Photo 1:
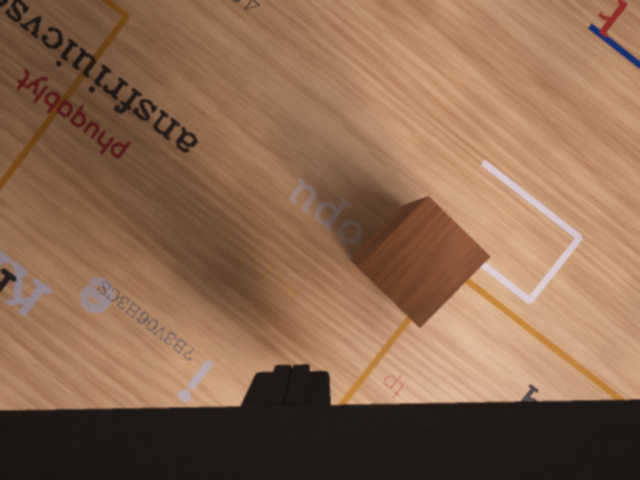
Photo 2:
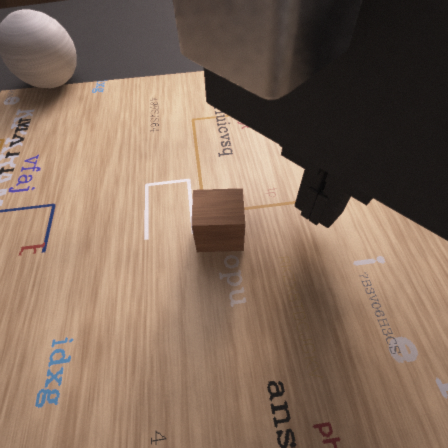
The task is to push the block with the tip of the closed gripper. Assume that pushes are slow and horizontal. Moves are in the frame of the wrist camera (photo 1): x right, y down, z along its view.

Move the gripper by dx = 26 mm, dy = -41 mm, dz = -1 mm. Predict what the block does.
It slides, and turns clockwise by about 25° (seen from above).

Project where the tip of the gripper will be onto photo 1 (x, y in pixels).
(377, 260)
